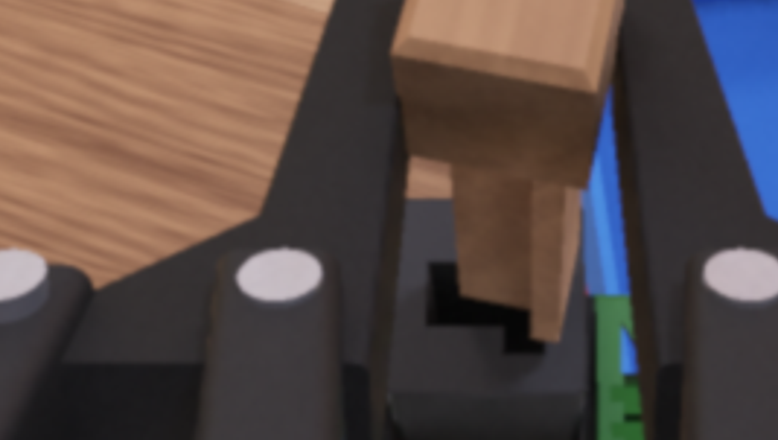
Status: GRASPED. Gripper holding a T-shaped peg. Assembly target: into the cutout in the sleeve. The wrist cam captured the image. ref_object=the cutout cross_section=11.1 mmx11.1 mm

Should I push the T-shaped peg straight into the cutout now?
Not yet. Swing the T-shaped peg's back end 5 degrees toward the bottom of the picture, pivoting on its tip. Twist it 12 degrees anticlockwise, as seen from its back end. Move the T-shaped peg 2.9 mm to the left. Then guide it straight in.
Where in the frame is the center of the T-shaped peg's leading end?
(517, 282)
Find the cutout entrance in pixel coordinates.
(486, 293)
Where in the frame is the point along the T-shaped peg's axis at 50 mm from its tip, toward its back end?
(514, 29)
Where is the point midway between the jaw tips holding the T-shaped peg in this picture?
(512, 52)
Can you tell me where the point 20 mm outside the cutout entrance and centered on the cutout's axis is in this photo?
(483, 232)
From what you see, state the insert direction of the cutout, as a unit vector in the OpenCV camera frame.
[0.00, 0.50, 0.86]
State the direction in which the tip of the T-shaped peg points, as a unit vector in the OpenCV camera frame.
[0.01, 0.58, 0.82]
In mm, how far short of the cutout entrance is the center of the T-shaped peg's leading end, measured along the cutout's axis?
Unclear from nearly end-on: about 0 to 10 mm. A look from the side would settle it.
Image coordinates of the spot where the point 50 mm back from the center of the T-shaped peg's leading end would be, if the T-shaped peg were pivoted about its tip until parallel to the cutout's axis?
(518, 87)
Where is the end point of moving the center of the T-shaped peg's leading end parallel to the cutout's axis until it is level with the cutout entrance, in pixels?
(517, 292)
